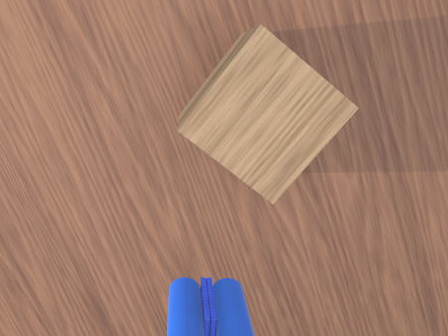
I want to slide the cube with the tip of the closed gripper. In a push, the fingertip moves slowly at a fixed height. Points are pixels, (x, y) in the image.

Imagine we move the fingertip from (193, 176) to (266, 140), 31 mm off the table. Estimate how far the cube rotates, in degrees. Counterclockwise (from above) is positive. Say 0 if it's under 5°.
34
